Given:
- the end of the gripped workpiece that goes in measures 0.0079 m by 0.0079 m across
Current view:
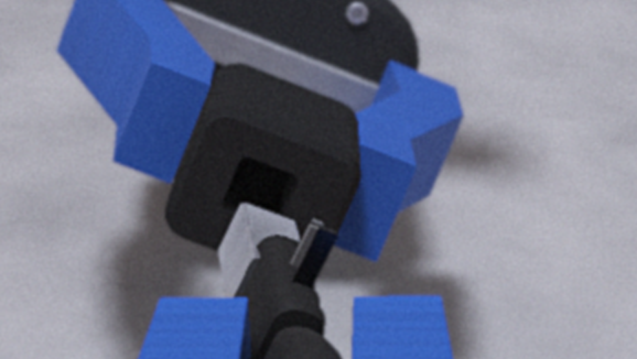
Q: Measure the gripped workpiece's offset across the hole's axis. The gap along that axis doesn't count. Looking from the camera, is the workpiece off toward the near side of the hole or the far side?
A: Near side

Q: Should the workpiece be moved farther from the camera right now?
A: Yes

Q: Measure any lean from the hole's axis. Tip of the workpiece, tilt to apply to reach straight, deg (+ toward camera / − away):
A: -2°

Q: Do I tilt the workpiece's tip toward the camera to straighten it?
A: No.

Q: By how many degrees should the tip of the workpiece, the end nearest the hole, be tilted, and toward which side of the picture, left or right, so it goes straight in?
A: 9° to the right

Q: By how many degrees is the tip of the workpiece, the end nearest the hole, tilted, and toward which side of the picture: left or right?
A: 9° to the left

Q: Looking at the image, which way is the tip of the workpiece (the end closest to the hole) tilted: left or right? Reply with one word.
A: left
